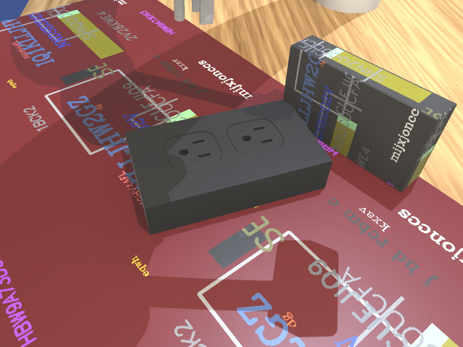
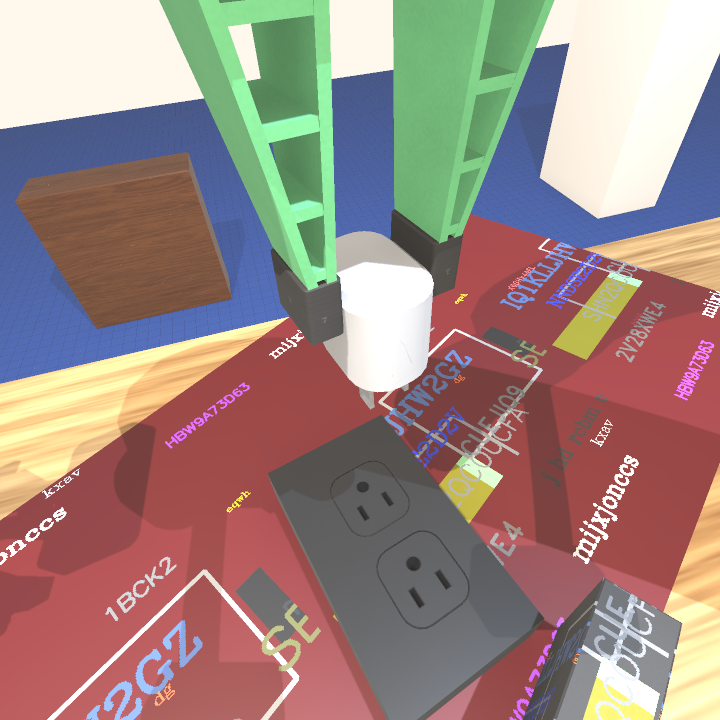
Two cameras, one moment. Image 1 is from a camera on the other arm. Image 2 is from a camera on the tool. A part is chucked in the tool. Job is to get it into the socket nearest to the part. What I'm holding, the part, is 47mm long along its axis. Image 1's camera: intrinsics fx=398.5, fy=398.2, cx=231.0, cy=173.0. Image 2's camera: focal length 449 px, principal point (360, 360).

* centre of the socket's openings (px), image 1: (192, 149)
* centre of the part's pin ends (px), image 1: (191, 18)
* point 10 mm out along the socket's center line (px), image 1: (192, 137)
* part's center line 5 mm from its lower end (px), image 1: (191, 8)
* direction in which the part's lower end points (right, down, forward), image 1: [-0.07, 0.68, 0.73]
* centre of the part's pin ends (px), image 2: (375, 382)
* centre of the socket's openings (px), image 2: (369, 496)
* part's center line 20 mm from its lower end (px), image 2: (373, 339)
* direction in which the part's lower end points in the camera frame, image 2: [0.06, 0.66, 0.75]
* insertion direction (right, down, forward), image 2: [0.06, 0.70, 0.71]
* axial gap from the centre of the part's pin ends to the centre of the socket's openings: 79.3 mm
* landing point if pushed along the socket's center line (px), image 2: (382, 499)
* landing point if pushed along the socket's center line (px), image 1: (198, 143)

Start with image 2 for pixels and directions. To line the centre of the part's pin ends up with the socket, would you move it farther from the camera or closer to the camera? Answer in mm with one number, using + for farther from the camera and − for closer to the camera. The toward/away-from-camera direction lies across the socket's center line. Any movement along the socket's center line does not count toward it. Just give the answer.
2.2

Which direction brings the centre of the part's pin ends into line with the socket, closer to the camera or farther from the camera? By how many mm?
2.2 mm farther

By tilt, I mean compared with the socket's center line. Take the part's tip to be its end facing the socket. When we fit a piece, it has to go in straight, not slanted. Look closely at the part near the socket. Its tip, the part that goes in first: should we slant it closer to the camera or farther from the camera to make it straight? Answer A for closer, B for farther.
A

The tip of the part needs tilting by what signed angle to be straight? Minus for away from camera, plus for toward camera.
+3°

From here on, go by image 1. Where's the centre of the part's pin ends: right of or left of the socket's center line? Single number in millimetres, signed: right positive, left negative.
3.6

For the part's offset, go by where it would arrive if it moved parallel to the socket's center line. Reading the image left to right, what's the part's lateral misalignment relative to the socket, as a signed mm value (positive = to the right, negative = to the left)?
+3.6 mm

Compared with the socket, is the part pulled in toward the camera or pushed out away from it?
Pushed out

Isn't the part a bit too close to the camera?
No
